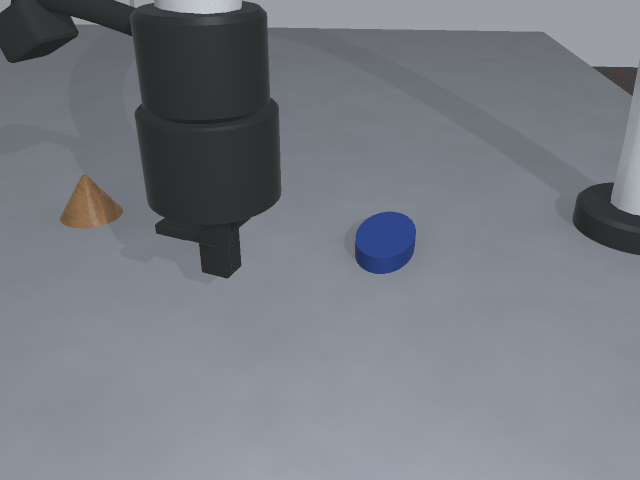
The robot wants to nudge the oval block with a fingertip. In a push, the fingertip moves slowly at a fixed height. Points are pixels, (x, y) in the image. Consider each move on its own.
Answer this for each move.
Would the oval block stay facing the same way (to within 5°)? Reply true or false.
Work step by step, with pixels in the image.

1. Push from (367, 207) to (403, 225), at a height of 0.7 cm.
Center of mass: (385, 240)
Looking along the push, its line passes 2.6 cm left of the center of mass.
Pushing on the left turns it clockwise.
Answer: false

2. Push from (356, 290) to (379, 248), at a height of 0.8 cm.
Center of mass: (385, 240)
Looking along the push, its line passes 0.1 cm left of the center of mass.
That leaves almost no lever to turn it.
Answer: true

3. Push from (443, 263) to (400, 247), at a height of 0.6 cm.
Center of mass: (385, 240)
The line of the push goes through the center of mass.
That leaves almost no lever to turn it.
Answer: true

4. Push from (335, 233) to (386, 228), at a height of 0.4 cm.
Center of mass: (385, 240)
Looking along the push, its line passes 2.2 cm left of the center of mass.
Pushing on the left turns it clockwise.
Answer: false

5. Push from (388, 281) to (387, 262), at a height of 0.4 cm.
Center of mass: (385, 240)
The line of the push goes through the center of mass.
That leaves almost no lever to turn it.
Answer: true
